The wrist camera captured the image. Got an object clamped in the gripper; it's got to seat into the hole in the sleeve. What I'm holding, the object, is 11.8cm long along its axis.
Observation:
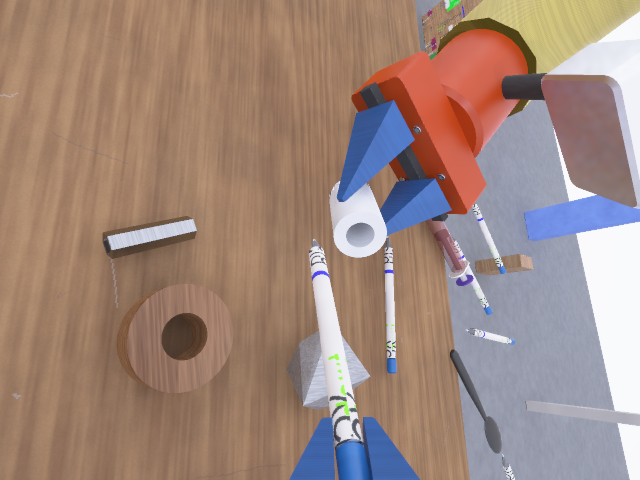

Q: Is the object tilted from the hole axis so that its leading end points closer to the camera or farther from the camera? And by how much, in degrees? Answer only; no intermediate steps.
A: 0 degrees

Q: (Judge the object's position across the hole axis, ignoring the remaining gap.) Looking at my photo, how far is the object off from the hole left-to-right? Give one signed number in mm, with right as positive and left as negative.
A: -24.1 mm

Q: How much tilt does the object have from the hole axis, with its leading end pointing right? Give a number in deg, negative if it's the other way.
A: -4

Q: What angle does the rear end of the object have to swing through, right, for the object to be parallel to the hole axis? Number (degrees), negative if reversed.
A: -4
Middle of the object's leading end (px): [314, 239]
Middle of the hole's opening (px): [360, 235]
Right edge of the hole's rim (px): [374, 233]
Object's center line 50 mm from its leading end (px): [324, 302]
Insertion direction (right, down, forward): [-0.03, -0.51, 0.86]
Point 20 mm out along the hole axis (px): [365, 256]
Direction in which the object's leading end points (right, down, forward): [-0.10, -0.50, 0.86]
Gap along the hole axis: 2.6 mm
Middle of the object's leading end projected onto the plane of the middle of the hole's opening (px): [314, 236]
